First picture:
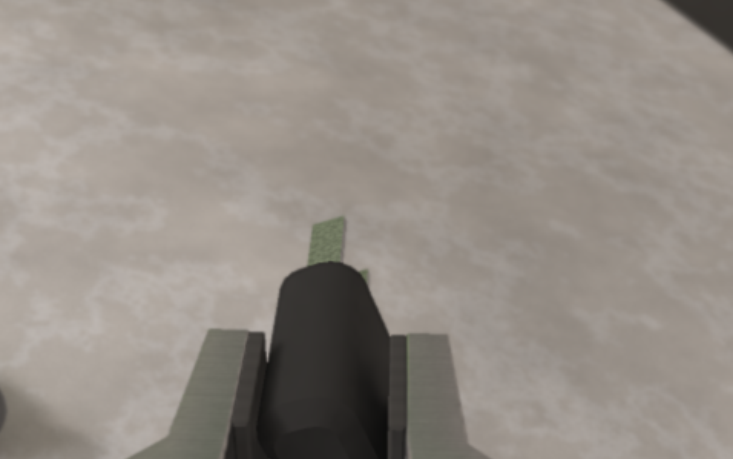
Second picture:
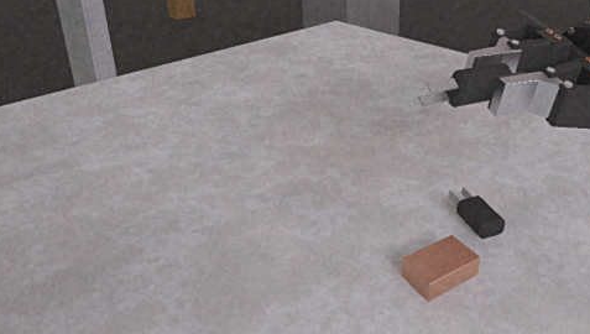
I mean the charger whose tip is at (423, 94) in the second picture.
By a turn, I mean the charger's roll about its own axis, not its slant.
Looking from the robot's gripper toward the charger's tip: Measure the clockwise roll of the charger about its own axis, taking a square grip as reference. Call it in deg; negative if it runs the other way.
-20
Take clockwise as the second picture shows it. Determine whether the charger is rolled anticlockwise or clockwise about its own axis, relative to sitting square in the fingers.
Clockwise
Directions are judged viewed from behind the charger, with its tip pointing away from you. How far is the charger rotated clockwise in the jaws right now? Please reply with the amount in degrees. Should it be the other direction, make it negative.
-20
